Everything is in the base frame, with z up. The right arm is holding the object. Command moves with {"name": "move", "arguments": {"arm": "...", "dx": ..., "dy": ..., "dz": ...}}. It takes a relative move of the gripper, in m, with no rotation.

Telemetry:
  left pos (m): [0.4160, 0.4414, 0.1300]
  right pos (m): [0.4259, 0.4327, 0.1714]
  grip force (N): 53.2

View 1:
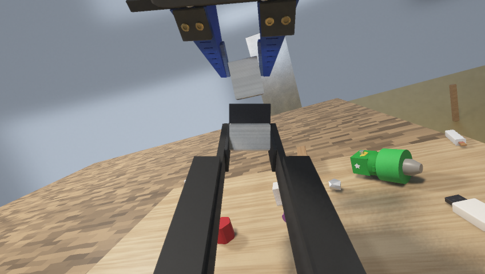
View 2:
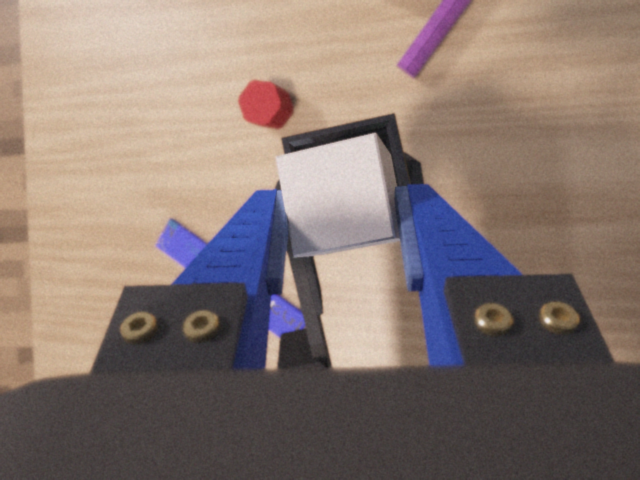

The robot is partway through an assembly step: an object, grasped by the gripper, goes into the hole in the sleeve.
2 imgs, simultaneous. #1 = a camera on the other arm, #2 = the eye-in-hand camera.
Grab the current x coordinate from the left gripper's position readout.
0.4160
